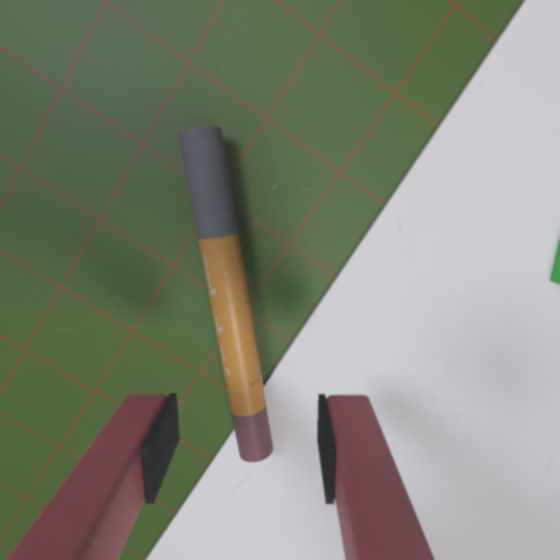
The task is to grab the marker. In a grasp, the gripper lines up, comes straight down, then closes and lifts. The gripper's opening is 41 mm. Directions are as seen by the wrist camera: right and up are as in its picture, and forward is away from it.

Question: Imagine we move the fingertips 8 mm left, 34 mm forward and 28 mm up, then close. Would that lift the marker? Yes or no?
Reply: No

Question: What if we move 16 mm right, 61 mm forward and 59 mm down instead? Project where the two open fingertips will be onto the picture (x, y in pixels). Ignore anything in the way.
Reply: (249, 501) and (340, 501)

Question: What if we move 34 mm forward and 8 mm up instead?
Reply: (201, 365) and (308, 366)

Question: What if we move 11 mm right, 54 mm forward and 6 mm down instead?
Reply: (236, 386) and (330, 386)

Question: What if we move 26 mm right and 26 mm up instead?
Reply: (265, 327) and (404, 328)

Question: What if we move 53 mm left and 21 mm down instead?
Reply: (0, 487) and (138, 487)

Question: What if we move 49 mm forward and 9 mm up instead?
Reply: (208, 353) and (306, 354)

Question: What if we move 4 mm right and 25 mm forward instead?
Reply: (208, 392) and (322, 392)

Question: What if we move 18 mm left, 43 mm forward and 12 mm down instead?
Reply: (161, 409) and (262, 410)
